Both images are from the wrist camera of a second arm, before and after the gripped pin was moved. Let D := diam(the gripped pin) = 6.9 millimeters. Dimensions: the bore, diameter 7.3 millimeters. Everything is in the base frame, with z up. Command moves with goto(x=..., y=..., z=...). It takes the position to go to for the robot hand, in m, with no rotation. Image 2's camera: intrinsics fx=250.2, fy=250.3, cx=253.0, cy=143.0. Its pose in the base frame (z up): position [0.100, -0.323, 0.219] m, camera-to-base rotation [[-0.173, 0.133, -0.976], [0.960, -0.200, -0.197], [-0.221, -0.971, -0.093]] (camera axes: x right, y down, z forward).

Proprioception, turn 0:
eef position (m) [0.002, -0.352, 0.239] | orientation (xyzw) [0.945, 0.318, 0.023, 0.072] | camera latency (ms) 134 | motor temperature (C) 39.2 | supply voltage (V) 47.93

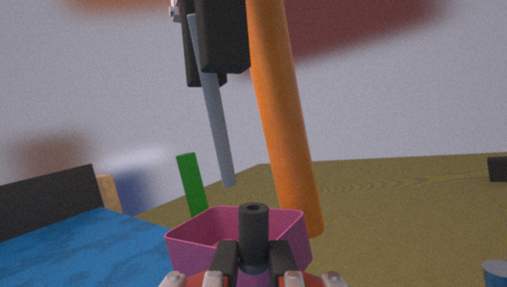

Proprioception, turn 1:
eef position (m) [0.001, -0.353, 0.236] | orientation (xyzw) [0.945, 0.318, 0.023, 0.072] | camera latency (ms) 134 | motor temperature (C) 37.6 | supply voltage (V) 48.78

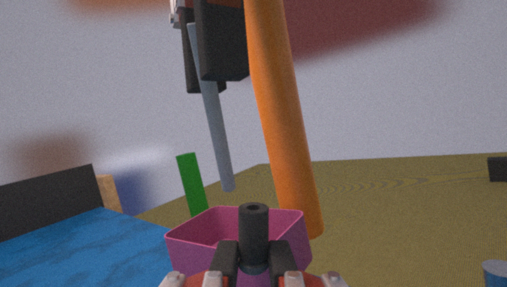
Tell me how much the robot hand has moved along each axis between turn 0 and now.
[-0.001, -0.001, -0.003]

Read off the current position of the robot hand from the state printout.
[0.001, -0.353, 0.236]

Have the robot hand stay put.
goto(x=0.001, y=-0.353, z=0.236)
